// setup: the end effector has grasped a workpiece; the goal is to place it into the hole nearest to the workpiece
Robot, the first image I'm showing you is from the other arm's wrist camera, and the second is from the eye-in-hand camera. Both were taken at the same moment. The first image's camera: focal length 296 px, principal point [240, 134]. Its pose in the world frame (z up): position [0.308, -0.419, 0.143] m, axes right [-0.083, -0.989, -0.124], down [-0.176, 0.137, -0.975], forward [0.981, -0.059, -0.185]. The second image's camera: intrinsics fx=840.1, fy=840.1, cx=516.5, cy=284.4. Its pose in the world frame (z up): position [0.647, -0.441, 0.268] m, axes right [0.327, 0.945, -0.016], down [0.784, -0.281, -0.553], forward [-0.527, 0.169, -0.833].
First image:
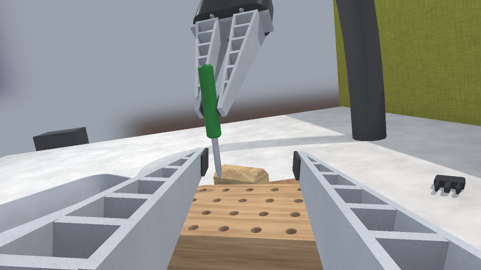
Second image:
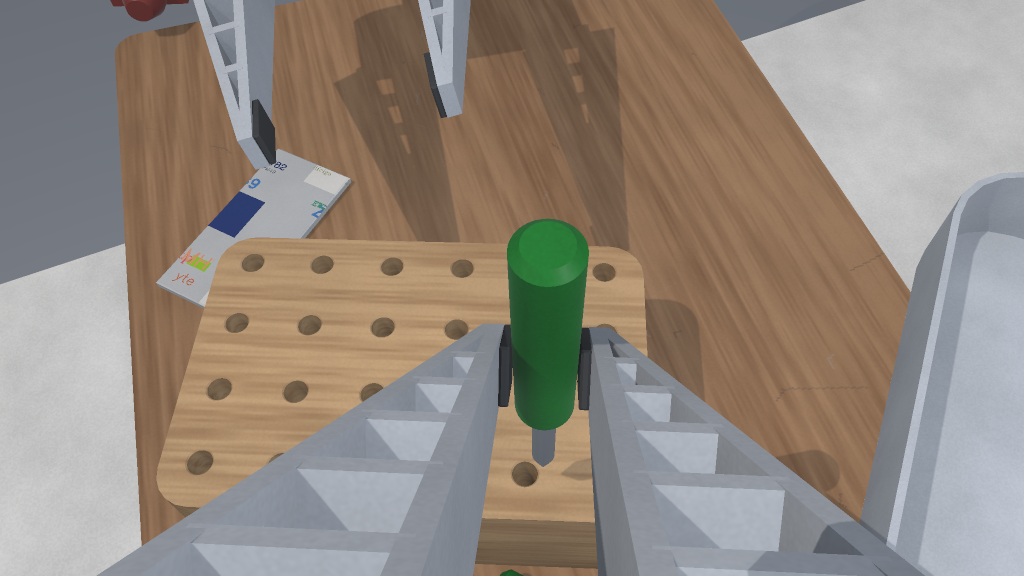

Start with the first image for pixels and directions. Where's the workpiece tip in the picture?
[219, 179]
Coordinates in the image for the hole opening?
[225, 189]
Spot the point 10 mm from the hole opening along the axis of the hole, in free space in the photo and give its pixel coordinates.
[224, 179]
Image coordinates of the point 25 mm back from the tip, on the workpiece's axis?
[216, 152]
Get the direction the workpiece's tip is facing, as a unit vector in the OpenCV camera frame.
[0.11, 0.98, 0.15]
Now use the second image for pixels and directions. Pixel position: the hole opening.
[524, 473]
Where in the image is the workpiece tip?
[543, 465]
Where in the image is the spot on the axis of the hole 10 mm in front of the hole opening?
[524, 459]
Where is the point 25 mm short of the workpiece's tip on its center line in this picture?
[543, 429]
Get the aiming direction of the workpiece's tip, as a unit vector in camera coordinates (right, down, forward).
[0.02, 0.53, 0.85]
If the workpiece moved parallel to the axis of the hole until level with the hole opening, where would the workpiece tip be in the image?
[542, 478]
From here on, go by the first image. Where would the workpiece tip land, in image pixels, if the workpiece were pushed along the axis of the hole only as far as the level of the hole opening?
[221, 189]
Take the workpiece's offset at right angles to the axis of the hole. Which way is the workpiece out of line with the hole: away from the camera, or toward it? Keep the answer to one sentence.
It is out of line away from the camera.
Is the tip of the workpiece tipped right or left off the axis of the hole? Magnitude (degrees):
1° left
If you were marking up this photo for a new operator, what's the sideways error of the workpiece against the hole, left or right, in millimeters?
Left, 4.0 mm
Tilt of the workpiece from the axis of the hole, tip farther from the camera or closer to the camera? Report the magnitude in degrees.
2° closer
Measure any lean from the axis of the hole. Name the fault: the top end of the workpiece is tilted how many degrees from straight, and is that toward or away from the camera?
2 degrees away from the camera
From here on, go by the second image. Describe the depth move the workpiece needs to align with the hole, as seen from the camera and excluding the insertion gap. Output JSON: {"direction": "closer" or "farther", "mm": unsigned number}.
{"direction": "farther", "mm": 1.5}
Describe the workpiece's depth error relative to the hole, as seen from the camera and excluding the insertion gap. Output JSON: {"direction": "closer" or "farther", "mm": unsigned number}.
{"direction": "closer", "mm": 1.5}
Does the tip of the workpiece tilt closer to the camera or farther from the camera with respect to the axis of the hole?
farther
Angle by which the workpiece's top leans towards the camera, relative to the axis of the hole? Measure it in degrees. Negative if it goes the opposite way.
+2
